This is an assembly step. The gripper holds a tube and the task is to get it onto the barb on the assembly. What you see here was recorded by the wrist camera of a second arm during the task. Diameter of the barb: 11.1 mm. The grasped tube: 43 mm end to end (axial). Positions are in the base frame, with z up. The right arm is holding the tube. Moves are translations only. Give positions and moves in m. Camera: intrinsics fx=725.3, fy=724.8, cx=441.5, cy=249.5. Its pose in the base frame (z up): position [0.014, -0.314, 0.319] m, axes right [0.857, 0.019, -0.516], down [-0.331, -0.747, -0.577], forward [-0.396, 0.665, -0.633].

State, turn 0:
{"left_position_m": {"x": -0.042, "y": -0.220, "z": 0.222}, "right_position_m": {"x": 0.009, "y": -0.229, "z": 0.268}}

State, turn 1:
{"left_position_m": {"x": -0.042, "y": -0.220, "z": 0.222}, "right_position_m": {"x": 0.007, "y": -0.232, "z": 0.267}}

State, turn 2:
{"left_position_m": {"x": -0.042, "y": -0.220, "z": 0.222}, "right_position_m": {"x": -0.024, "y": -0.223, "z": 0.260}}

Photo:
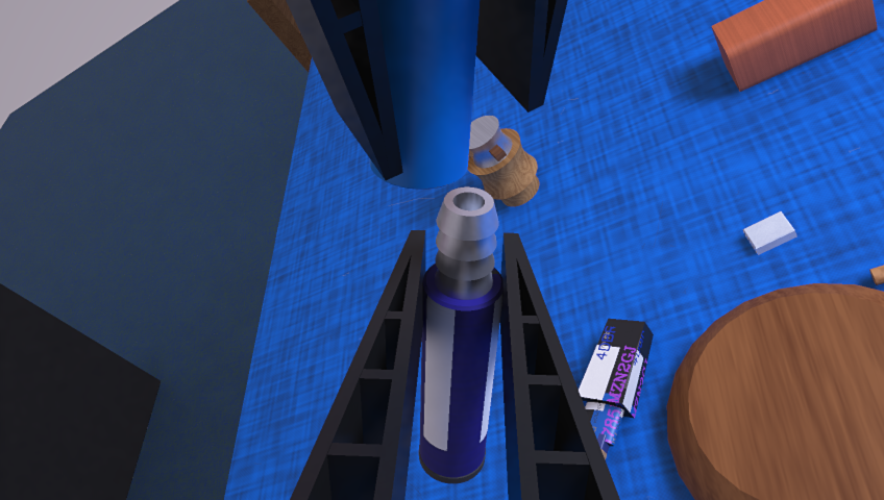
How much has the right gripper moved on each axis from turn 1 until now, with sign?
{"x": -0.031, "y": 0.009, "z": -0.007}

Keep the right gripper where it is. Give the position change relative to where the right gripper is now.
{"x": 0.000, "y": 0.000, "z": 0.000}

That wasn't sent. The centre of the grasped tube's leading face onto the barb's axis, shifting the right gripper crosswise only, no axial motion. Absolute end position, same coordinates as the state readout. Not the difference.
{"x": -0.017, "y": -0.218, "z": 0.255}
